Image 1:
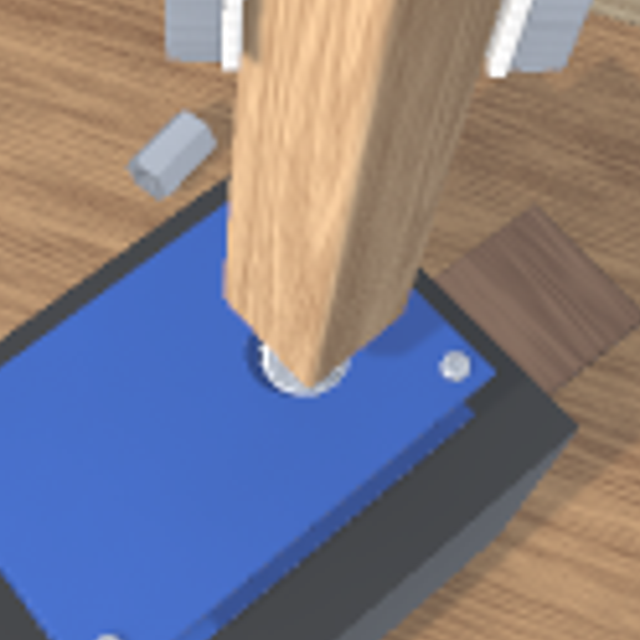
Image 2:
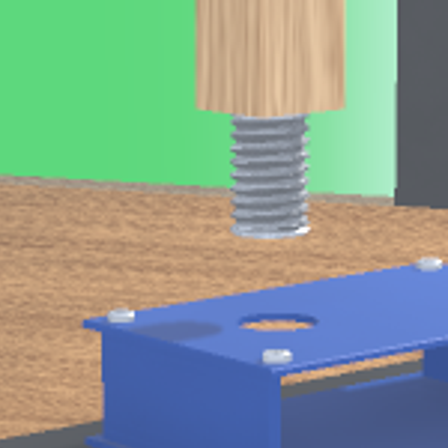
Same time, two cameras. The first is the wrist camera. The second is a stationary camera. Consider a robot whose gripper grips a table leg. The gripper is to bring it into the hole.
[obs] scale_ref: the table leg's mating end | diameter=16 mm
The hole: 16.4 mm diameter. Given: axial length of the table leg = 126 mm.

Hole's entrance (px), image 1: (289,353)
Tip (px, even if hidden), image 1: (303,354)
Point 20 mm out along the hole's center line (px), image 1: (295,310)
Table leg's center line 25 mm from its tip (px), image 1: (314,298)
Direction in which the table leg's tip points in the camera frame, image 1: [0.02, 0.45, 0.89]
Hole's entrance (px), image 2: (277,321)
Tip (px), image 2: (269,232)
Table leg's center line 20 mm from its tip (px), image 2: (269,128)
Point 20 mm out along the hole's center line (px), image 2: (277,219)
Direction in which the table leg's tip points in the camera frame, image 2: [0.01, 0.94, 0.34]
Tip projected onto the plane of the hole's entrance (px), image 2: (269,314)
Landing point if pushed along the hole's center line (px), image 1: (298,387)
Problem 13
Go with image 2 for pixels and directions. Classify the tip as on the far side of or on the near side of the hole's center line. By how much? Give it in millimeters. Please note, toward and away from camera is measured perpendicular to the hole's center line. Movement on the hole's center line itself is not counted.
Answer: 6.6 mm to the far side
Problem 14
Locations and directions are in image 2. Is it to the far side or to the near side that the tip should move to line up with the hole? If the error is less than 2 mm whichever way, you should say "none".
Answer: Near side
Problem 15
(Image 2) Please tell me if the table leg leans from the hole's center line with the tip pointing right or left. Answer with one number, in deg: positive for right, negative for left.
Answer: 0
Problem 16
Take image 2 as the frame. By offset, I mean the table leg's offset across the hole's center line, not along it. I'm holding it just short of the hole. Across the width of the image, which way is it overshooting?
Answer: To the left.
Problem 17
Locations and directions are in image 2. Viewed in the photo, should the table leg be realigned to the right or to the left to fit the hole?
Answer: Right
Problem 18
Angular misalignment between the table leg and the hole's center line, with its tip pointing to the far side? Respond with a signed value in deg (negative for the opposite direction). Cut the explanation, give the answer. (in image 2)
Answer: -1
